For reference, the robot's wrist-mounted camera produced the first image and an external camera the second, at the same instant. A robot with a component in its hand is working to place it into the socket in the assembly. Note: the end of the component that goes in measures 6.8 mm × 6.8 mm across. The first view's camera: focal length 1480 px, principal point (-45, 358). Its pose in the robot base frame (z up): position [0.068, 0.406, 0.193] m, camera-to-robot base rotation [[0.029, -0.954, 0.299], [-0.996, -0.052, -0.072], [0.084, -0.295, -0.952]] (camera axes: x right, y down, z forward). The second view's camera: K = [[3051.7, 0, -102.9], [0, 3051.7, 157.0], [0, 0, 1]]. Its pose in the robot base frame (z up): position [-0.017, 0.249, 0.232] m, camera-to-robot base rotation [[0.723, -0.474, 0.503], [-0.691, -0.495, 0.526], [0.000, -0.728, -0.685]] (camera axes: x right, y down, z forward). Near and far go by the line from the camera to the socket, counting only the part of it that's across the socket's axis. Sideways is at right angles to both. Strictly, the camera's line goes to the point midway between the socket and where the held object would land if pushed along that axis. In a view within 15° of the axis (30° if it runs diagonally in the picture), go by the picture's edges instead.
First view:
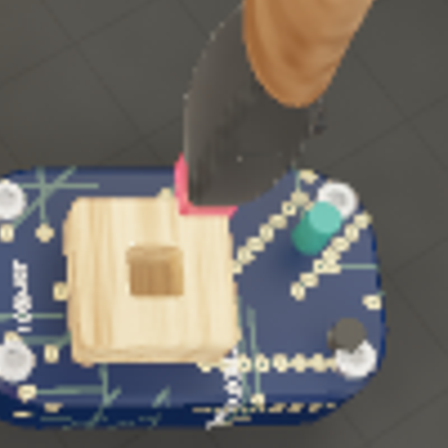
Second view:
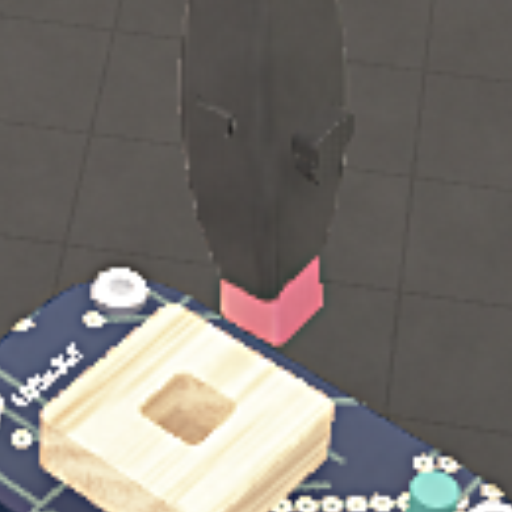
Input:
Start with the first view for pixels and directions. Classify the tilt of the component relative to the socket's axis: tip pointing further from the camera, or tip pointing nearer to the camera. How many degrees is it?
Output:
further, 6°

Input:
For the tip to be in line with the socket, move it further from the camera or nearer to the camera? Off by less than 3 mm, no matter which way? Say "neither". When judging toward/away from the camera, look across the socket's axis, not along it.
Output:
nearer

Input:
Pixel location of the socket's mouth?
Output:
(155, 270)

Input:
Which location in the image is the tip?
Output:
(204, 191)

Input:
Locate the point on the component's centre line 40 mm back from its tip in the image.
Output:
(278, 51)

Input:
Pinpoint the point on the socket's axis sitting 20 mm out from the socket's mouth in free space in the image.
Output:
(193, 208)

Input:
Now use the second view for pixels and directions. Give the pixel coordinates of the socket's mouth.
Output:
(188, 407)

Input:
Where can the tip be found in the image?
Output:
(271, 311)

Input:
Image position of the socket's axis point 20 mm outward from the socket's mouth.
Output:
(203, 255)

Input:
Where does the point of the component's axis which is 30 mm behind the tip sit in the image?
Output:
(262, 66)

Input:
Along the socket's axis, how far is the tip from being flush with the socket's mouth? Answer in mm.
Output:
11 mm

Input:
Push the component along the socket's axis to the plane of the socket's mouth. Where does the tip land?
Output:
(261, 393)

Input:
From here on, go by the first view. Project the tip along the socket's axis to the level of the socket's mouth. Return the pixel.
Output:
(182, 226)
